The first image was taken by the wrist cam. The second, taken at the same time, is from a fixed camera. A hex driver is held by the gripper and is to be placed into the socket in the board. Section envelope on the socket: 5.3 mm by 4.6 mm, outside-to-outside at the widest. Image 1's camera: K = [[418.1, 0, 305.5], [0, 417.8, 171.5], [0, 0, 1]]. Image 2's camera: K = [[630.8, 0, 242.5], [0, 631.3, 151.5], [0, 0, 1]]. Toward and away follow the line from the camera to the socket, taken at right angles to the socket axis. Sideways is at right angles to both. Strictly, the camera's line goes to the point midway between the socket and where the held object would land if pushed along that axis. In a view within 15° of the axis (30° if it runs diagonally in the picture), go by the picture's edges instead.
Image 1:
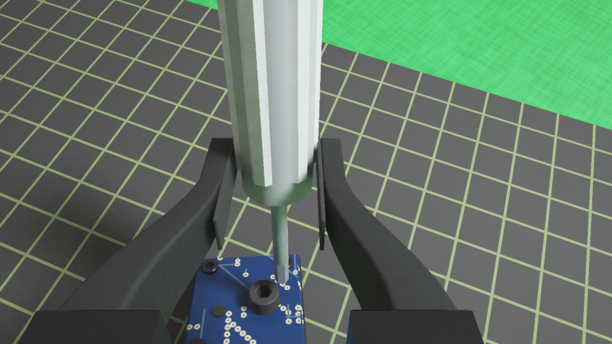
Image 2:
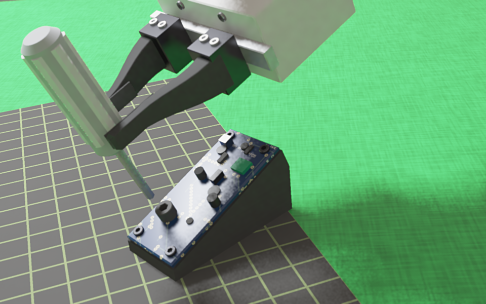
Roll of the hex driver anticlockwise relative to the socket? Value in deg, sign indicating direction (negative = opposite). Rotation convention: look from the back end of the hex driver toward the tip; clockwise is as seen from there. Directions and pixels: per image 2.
-2
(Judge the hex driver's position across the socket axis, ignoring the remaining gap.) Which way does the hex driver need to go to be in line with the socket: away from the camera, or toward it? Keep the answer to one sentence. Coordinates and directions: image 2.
It needs to go toward the camera.
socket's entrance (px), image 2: [163, 207]
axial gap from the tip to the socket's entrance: 5.6 mm
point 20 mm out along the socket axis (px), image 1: [260, 251]
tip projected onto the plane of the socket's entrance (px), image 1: [282, 289]
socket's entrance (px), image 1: [263, 291]
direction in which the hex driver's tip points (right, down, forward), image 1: [-0.01, 0.78, 0.62]
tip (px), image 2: [150, 196]
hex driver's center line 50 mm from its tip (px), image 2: [103, 129]
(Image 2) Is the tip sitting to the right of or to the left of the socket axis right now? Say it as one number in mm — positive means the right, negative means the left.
-2.1
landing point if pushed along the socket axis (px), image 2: [155, 203]
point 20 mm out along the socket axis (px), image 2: [145, 182]
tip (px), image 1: [281, 279]
